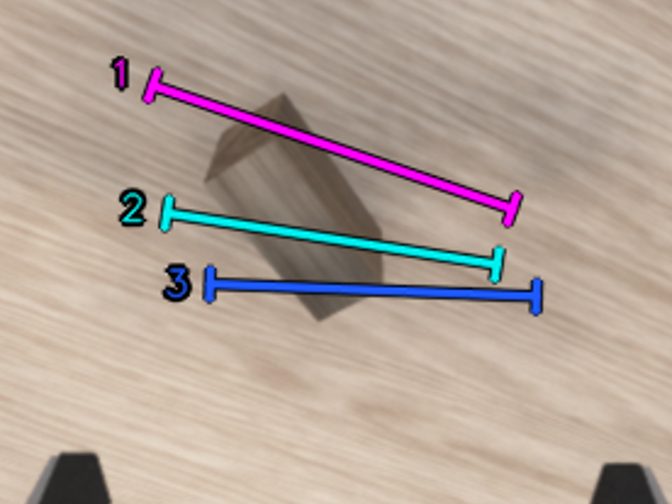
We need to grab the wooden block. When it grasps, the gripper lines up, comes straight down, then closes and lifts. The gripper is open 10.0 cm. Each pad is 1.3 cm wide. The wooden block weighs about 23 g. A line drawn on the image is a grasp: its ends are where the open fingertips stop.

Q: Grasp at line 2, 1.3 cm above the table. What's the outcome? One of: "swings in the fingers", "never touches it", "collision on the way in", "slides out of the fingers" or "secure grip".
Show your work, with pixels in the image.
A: Open fingertips: (167, 213) and (496, 264)
Way in: clear.
The fingers overlap it by 1.9 cm from their tips.
Width at the pads: 3.5 cm
Once gripped, the pads press on it about 5° from head-on.
Weight: about 23 g
Center of mass: (301, 209), 1.3 cm horizontally from the middle of where it's gripped
The pads can hold that.
Answer: secure grip
